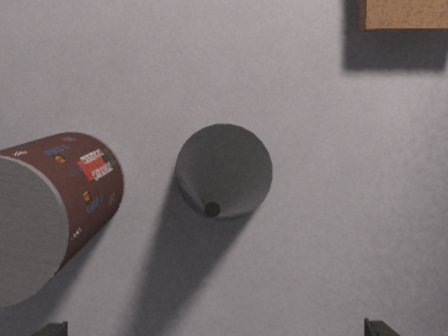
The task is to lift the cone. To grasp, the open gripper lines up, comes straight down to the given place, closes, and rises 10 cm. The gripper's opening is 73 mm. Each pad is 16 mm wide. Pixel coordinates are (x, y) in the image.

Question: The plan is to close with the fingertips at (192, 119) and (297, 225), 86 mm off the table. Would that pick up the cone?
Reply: No
